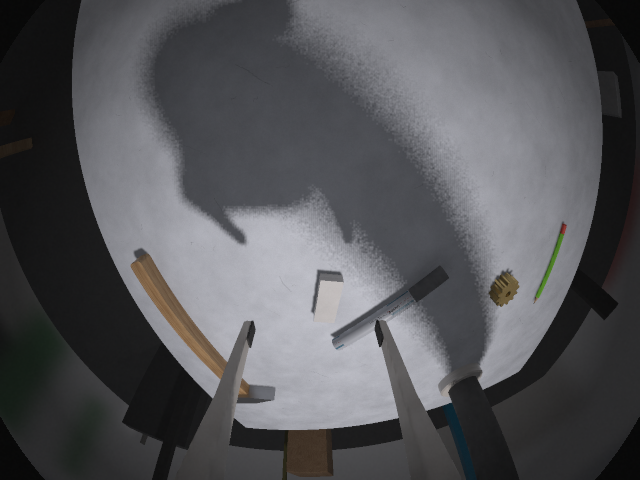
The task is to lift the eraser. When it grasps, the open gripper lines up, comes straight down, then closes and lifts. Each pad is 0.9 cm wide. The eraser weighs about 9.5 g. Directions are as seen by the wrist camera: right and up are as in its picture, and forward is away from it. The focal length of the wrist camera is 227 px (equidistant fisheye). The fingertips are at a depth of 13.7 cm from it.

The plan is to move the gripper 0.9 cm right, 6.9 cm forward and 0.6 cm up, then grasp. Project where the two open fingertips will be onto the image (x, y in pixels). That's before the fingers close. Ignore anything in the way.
[283, 293] and [367, 292]

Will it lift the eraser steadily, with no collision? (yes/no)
yes
